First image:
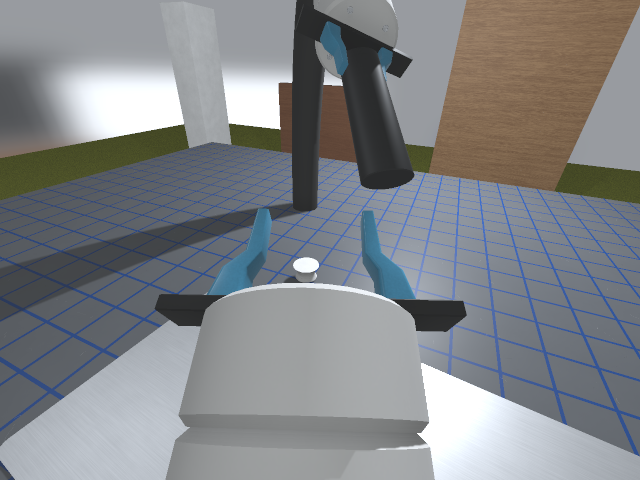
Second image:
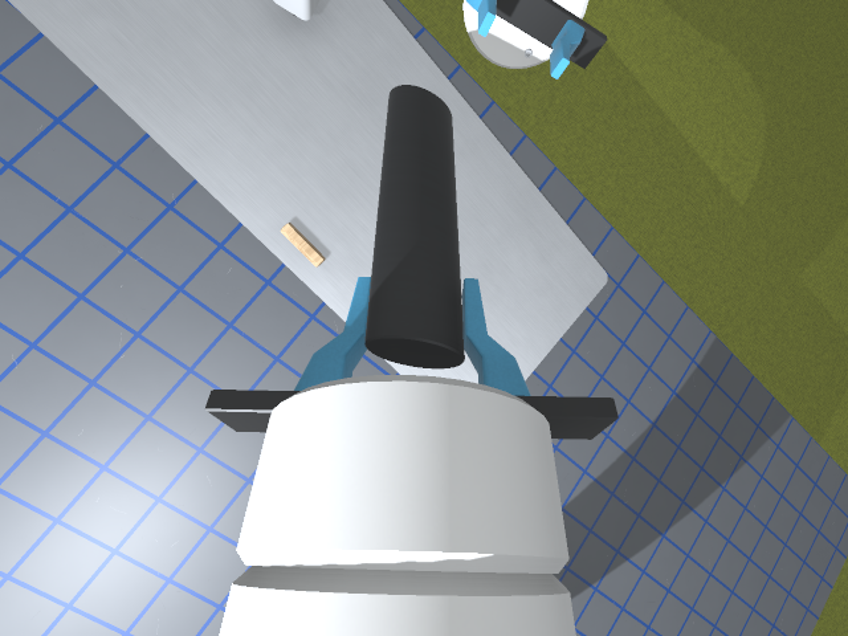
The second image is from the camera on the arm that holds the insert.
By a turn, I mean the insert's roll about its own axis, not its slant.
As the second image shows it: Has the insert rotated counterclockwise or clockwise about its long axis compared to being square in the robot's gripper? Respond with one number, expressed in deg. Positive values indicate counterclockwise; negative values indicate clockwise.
-29

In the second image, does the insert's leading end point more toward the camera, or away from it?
away
